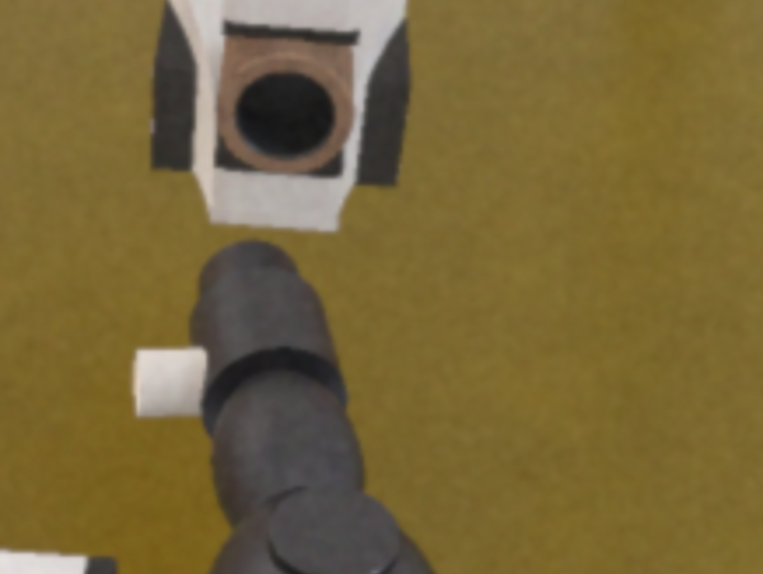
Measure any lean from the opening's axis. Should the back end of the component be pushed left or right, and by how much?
Left, 9.6°
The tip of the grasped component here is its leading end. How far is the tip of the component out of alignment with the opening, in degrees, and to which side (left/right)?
9.6 degrees, left
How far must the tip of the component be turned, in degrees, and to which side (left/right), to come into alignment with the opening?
9.6 degrees, right
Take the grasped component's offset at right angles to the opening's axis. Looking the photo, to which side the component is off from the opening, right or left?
Left
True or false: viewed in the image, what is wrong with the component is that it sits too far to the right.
False
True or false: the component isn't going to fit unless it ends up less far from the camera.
True
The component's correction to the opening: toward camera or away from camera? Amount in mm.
Toward camera, 4.0 mm.
